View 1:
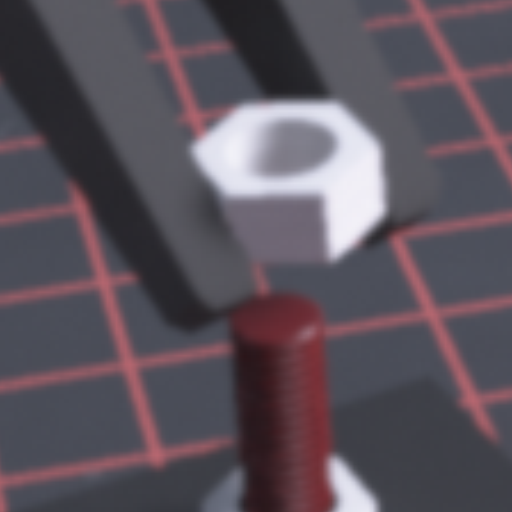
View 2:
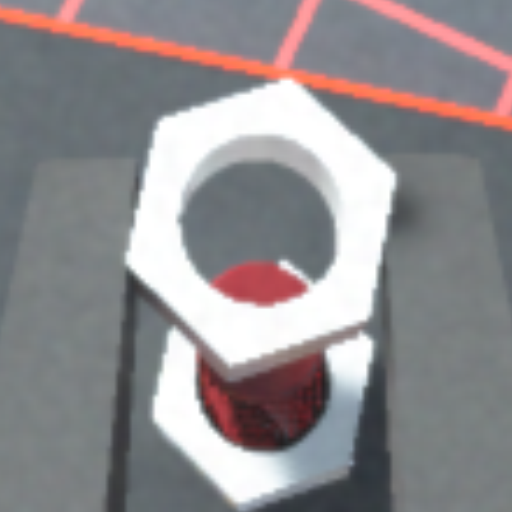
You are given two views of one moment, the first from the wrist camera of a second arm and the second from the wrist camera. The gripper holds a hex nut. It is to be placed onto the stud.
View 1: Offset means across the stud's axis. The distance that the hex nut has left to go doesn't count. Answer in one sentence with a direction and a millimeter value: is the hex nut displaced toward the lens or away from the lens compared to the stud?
It is displaced 2.4 mm toward the lens.
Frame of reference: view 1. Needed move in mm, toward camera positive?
-2.4 mm
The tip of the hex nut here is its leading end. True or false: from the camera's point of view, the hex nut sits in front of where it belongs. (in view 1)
True
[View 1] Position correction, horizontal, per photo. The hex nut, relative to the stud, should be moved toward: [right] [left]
Left
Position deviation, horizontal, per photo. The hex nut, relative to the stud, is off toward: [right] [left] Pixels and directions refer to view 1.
Right
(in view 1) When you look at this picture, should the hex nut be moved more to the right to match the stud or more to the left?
left
